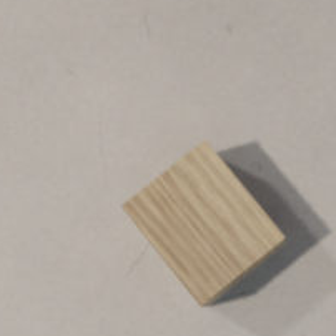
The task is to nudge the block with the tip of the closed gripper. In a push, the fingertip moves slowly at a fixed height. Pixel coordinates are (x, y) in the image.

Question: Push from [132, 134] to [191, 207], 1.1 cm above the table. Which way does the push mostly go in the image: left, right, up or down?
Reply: down

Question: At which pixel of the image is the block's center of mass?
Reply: [206, 225]

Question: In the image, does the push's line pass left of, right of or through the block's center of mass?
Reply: Through it

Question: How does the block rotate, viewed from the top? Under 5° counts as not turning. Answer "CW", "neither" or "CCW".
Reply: neither
